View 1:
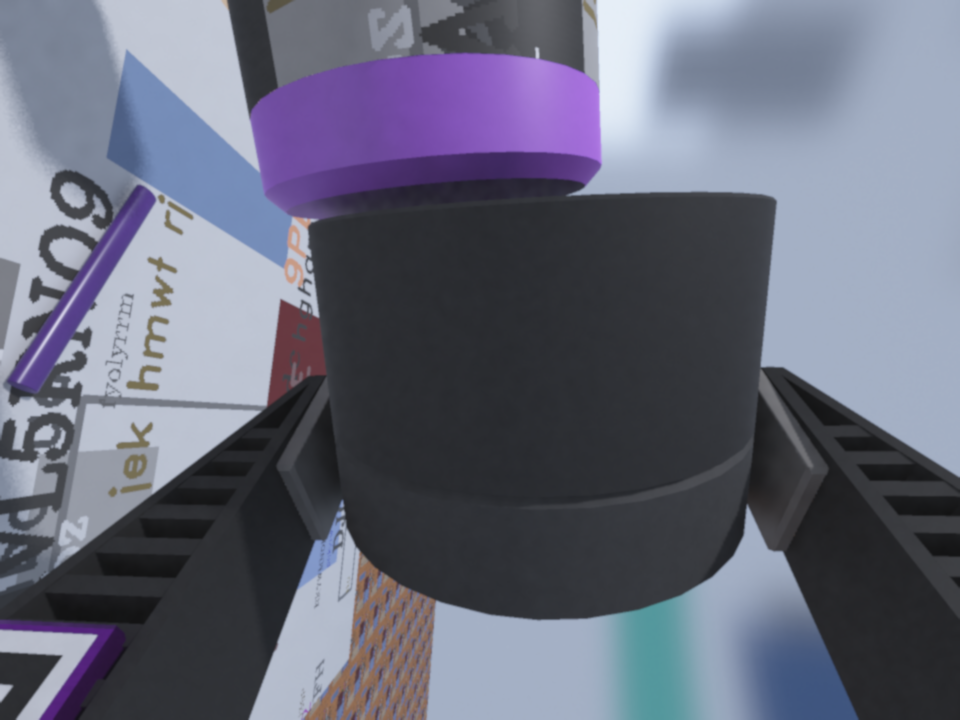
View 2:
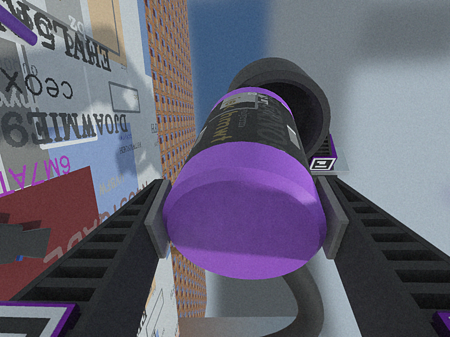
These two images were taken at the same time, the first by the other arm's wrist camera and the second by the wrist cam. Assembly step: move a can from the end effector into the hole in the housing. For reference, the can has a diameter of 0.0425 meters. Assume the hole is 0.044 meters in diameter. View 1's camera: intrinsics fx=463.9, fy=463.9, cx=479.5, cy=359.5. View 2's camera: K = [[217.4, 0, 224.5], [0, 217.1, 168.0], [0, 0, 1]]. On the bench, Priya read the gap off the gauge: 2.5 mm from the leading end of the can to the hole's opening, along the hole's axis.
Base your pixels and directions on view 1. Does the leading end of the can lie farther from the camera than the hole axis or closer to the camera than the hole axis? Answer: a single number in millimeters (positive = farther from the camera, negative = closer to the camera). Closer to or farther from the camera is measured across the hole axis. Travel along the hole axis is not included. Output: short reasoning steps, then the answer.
View 1: leading end at (438,203), hole at (529,218)
View 2: leading end at (249,129), hole at (273,128)
Let g be the gap along the axis, d the offset away from view 1's camera, and s the offset to the right in view 1
s ≈ -11.9 mm
In view 1 it looks 2.5 mm out along the axis: 1.0 g - 0.05 d - 0.01 s = 2.5
In view 2 it looks -2.5 mm out along the axis: 0.43 g - 0.89 d + 0.15 s = -2.5
Solving: g = 2.5 mm, d = 2.0 mm
=> 2.0
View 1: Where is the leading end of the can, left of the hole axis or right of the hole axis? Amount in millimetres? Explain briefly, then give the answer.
Leading end at (438,203), hole at (529,218)
Gap along the axis ≈ 2.5 mm
Pushed straight in, it lands at (440,223)
Its miss has a component of 89.0 px left
Scale that way ≈ 7.51 px/mm
Offset = 89.0 / 7.51 = 11.9 mm
=> 11.9 mm left
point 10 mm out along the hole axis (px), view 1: (527,135)
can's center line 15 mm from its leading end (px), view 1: (425,79)
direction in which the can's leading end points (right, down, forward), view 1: [0.09, 0.97, 0.23]
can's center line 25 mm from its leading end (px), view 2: (247,155)
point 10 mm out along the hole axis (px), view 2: (275,137)
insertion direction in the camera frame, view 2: [0.09, -0.57, 0.82]
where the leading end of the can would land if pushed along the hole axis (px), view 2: (249,127)
